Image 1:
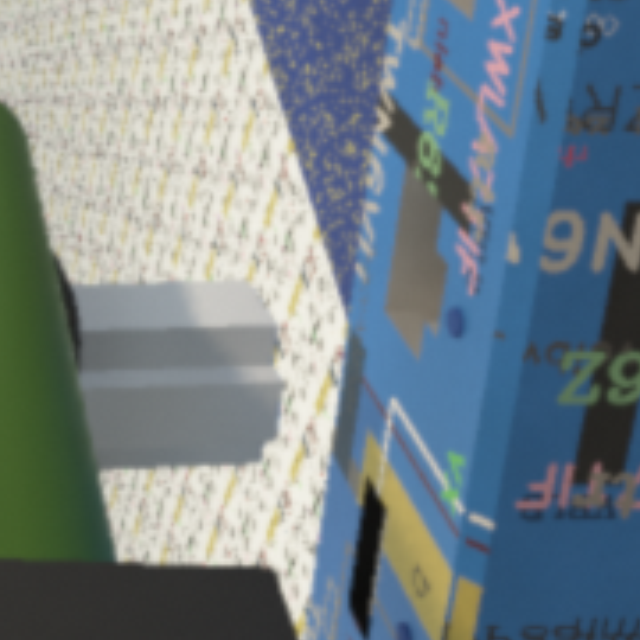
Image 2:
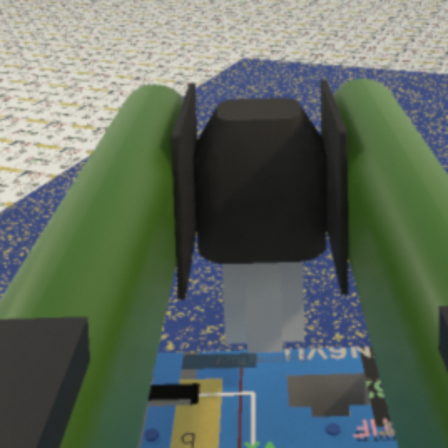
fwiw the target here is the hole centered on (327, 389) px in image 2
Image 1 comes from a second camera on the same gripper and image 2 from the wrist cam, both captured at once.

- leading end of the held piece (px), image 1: x=256, y=370
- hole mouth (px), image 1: x=412, y=260
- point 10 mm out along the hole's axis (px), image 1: x=275, y=260
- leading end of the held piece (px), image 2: x=264, y=329
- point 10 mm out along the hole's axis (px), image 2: x=327, y=330
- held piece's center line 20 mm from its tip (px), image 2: x=261, y=209
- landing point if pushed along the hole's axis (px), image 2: x=266, y=389
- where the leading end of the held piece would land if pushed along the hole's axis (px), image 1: x=392, y=370

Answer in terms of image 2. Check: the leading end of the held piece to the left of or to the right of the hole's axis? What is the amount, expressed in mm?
9 mm left

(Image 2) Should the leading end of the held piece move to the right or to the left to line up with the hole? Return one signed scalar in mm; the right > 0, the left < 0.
+9

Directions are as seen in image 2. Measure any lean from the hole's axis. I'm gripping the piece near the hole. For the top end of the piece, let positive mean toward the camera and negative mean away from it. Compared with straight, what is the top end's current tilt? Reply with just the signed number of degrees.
3.3

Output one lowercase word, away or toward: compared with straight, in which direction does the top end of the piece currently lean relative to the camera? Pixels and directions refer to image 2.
toward

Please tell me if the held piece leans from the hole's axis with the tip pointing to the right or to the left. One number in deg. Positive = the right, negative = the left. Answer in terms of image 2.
-0.1

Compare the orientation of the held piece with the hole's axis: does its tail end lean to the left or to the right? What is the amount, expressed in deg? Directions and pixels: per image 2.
0.1 degrees right
